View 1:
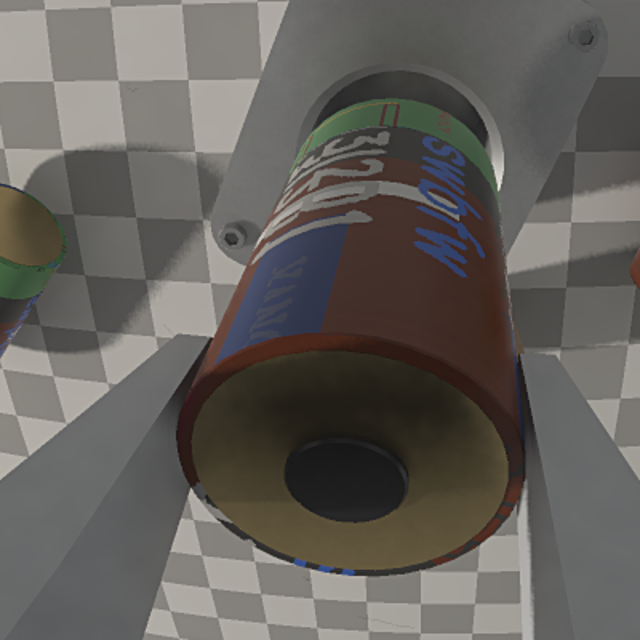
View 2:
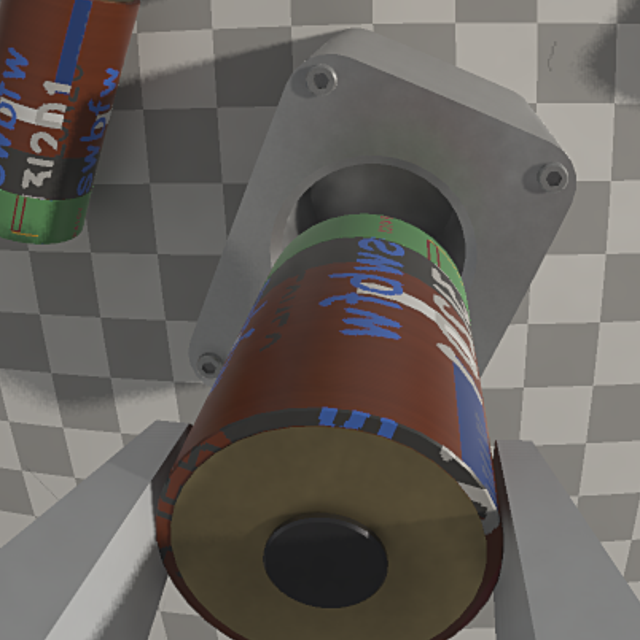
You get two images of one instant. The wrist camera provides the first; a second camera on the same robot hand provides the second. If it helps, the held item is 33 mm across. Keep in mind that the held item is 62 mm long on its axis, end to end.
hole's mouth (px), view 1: (399, 164)
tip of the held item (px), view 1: (393, 196)
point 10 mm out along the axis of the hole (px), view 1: (395, 185)
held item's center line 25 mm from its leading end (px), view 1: (380, 278)
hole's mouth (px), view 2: (372, 256)
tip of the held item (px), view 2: (364, 310)
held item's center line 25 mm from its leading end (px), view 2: (353, 382)
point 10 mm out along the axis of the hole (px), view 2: (369, 277)
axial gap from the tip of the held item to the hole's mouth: 19.4 mm
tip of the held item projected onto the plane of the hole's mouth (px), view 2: (371, 266)
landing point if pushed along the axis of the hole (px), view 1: (399, 154)
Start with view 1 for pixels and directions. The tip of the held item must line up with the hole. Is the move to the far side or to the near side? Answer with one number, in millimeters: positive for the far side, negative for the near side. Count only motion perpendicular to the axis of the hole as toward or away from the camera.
2.0
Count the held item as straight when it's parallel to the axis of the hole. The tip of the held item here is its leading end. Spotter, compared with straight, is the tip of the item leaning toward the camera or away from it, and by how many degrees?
Toward the camera, 2.5°
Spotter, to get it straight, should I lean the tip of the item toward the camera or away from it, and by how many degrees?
Away from the camera, 2.5°
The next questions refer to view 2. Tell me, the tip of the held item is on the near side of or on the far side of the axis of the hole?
far side
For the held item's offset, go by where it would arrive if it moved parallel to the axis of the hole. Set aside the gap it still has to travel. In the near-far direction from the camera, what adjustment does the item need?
Move it nearer the camera.
